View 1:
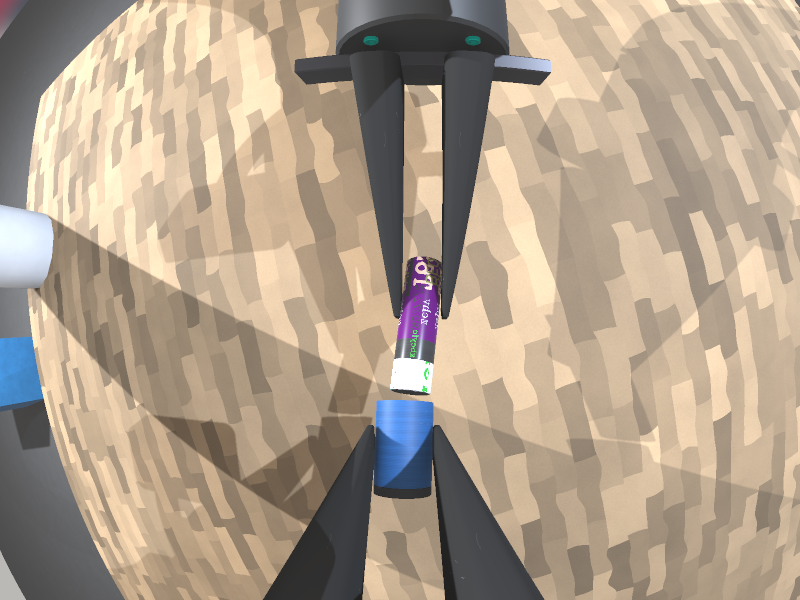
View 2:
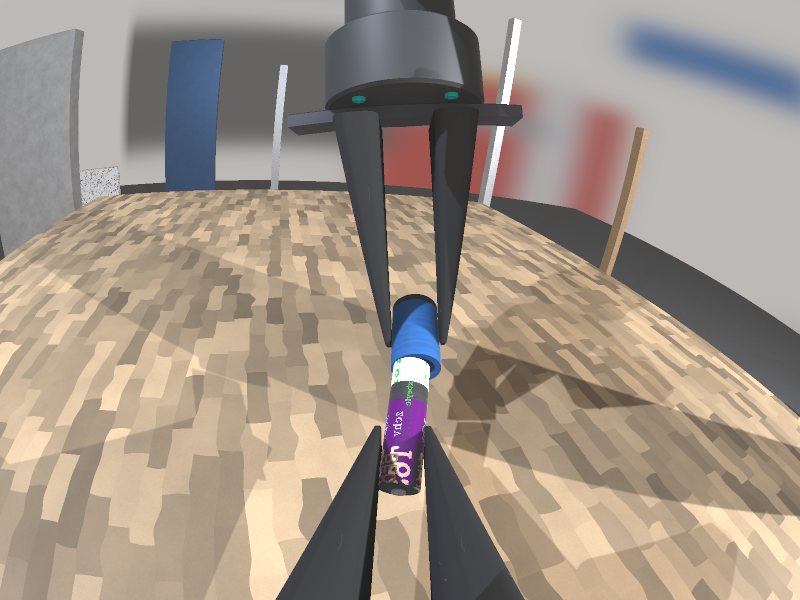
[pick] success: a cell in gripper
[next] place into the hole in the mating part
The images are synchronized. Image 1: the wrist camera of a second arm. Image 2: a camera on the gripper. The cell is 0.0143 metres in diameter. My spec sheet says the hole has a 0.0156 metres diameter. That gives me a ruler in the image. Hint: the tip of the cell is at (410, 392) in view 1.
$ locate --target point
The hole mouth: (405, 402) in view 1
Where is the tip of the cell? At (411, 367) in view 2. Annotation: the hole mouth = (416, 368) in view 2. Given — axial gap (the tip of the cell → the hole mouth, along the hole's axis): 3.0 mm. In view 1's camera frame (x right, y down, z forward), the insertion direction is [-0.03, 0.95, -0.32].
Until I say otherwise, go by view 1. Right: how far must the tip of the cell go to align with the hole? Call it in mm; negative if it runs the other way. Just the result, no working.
-1.7

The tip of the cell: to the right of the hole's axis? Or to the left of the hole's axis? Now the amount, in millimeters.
Right, 1.7 mm

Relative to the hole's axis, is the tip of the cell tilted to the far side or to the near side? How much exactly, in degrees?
Near side, 1°

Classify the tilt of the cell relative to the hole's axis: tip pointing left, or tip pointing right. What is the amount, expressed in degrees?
Left, 5°

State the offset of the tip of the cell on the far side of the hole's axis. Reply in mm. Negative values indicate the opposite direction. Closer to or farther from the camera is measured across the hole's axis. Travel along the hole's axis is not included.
-5.7
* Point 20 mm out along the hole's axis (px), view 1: (406, 349)
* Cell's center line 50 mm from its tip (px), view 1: (425, 264)
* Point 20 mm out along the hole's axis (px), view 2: (416, 411)
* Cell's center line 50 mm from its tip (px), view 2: (398, 490)
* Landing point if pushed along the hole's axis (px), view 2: (411, 360)
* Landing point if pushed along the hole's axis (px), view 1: (409, 401)

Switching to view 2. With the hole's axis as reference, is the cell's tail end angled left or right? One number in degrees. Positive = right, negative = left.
-5

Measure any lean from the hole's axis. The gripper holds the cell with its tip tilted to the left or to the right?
The tip is tilted to the right.

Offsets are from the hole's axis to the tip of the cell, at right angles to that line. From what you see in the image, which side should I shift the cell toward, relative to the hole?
The right
